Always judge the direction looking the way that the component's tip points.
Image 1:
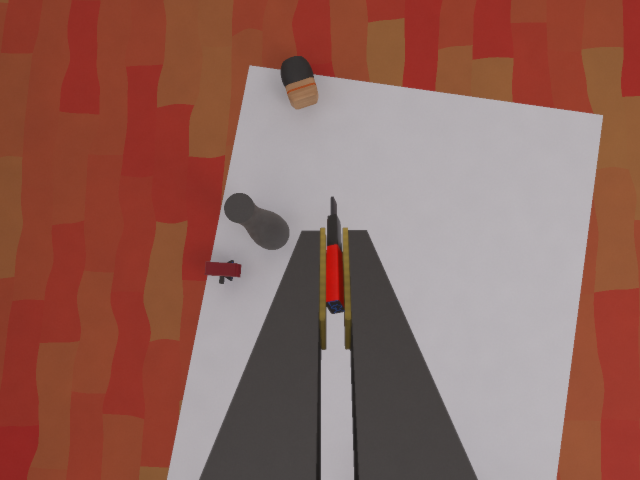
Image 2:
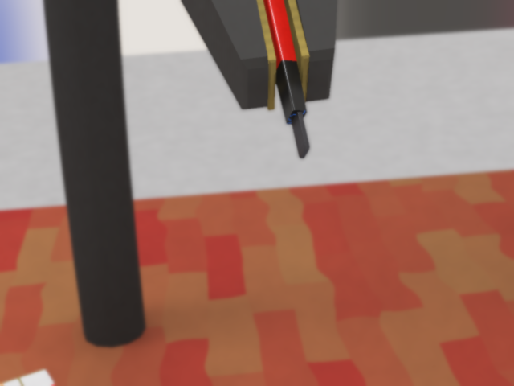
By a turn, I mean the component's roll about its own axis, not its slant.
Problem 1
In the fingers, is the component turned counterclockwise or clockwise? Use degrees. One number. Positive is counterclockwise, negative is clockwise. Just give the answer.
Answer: 18
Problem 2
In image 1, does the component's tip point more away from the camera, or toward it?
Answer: Away
